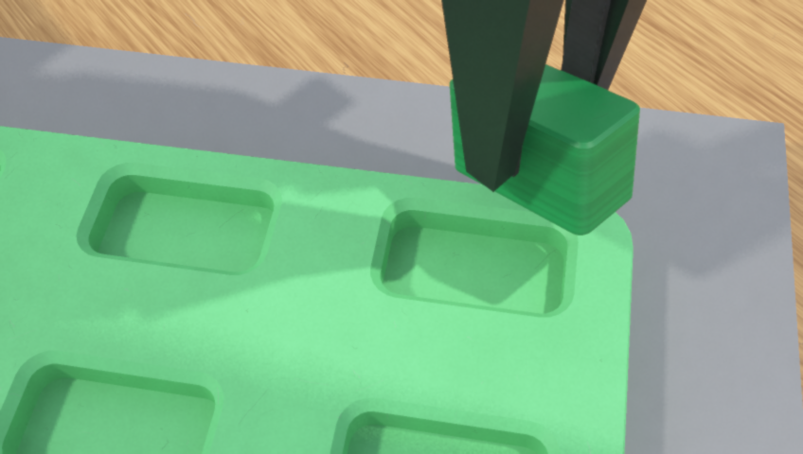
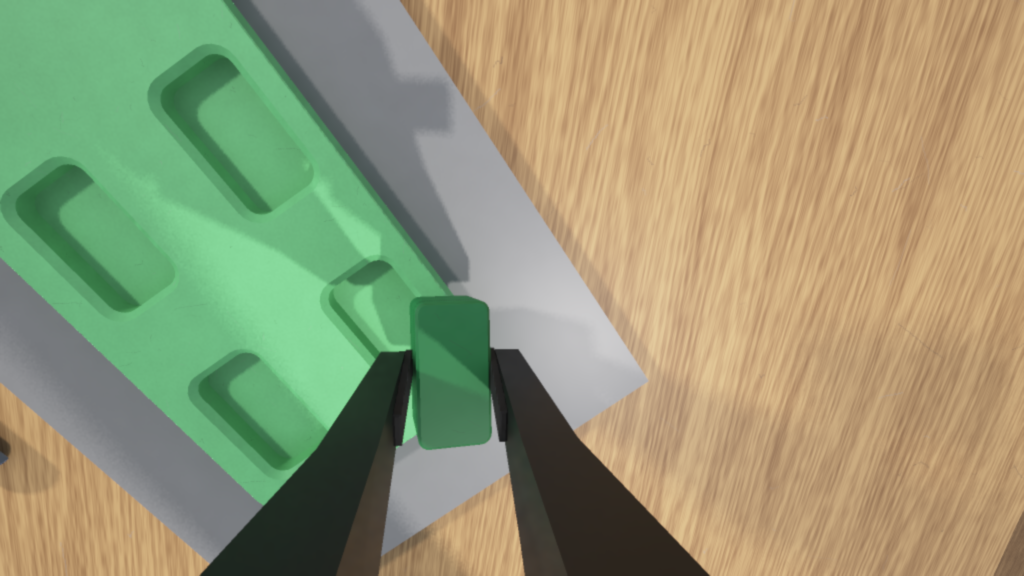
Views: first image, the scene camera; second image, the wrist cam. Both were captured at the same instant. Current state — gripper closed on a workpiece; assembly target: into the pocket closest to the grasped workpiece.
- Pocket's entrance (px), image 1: (474, 254)
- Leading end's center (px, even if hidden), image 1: (540, 182)
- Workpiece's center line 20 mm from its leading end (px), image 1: (541, 100)
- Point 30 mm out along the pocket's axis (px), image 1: (481, 169)
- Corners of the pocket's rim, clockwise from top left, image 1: (393, 202), (570, 224), (562, 311), (376, 286)
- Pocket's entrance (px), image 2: (392, 328)
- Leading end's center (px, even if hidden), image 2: (443, 358)
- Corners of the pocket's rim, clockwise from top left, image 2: (320, 298), (381, 255), (460, 356), (403, 395)
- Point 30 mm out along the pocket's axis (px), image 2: (379, 371)
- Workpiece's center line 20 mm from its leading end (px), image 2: (453, 373)
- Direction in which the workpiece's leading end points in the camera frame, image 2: [-0.25, -0.05, 0.97]
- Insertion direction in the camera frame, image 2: [-0.12, -0.27, 0.95]
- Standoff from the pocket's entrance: 0.0148 m
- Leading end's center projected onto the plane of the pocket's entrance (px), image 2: (443, 338)
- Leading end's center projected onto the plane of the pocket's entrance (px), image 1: (534, 222)
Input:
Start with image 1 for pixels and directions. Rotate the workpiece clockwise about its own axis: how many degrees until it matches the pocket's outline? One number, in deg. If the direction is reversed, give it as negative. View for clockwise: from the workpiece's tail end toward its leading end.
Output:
-35
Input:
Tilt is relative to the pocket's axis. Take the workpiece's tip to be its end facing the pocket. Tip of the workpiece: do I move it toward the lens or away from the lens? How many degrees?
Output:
Away from the lens, 14°
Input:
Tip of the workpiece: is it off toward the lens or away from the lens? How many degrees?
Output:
Toward the lens, 14°
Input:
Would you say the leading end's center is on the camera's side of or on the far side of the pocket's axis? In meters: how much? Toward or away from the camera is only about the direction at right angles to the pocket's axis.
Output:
Far side, 0.0100 m
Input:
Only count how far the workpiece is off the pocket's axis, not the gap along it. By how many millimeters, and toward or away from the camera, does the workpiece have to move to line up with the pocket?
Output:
10.0 mm toward the camera.
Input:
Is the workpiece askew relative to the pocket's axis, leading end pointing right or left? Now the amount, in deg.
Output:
Right, 6°
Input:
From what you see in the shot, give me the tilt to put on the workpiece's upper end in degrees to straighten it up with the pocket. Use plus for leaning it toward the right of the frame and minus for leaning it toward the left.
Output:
6°
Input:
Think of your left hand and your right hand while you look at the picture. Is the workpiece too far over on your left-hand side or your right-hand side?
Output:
It's too far over on the right-hand side.
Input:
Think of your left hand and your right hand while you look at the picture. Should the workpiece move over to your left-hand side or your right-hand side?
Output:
It should move over to the left-hand side.
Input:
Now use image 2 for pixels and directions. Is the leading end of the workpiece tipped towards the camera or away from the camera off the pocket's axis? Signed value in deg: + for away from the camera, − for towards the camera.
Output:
14
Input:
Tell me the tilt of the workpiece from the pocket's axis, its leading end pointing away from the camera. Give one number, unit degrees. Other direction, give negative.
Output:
14
